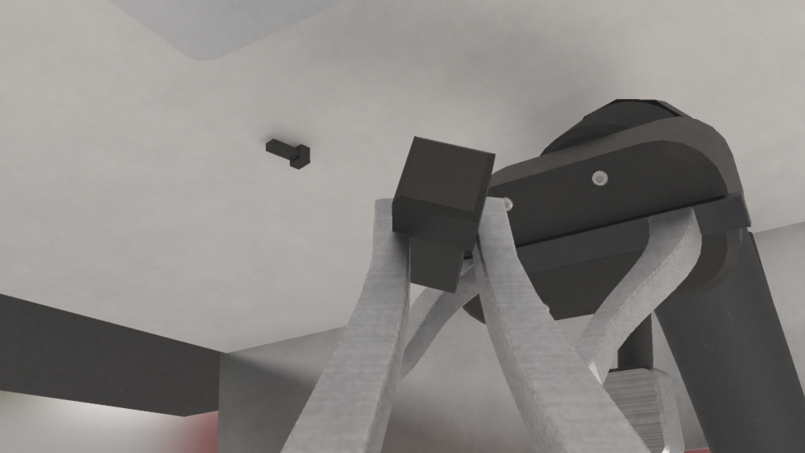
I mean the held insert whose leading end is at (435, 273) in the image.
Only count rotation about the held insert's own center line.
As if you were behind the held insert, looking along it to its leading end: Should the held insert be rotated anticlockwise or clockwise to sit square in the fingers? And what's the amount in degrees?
16° anticlockwise

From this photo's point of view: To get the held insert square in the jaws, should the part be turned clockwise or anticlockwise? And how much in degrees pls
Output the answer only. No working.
16° anticlockwise
